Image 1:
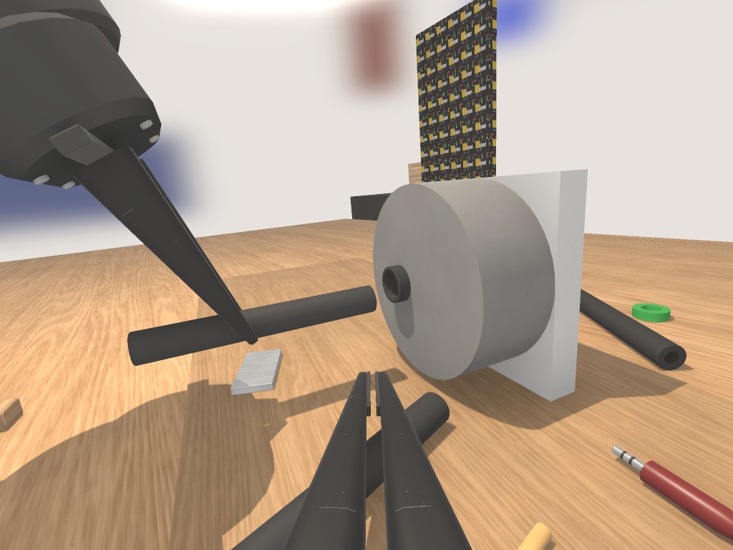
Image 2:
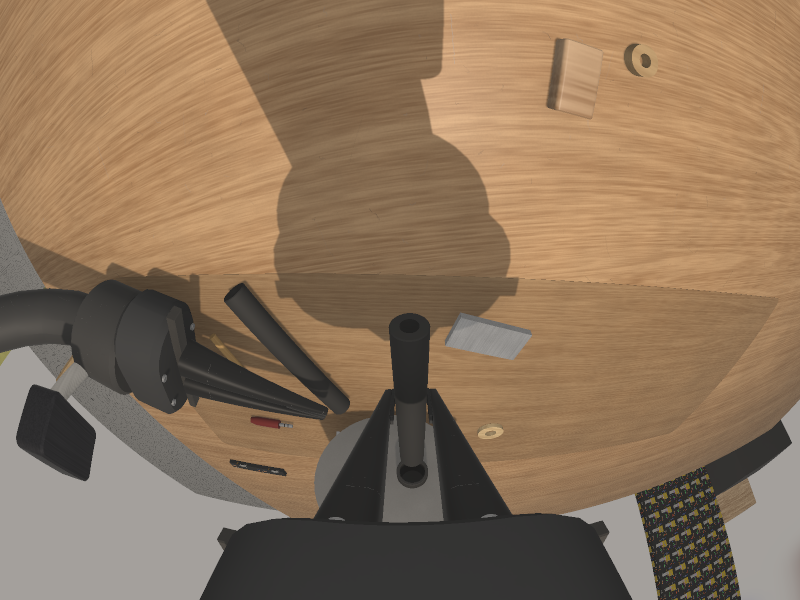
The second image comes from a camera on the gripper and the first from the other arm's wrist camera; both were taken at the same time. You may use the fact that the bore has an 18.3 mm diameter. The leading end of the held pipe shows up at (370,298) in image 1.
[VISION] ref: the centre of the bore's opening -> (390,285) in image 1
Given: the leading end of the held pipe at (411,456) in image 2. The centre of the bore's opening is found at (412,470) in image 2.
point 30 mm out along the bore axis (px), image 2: (412,455)
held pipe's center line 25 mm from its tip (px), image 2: (411,441)
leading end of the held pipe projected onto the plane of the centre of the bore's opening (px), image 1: (391,294)
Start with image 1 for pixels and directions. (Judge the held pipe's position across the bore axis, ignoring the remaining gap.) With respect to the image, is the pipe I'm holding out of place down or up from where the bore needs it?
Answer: down
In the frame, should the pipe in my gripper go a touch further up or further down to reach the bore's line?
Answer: up
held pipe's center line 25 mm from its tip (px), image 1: (332,306)
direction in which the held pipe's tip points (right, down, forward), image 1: [0.90, -0.17, 0.39]
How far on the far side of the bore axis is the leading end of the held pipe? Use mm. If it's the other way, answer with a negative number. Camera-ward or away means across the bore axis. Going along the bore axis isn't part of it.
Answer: 2
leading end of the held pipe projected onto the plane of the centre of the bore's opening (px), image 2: (412,463)
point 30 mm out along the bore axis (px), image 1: (346,293)
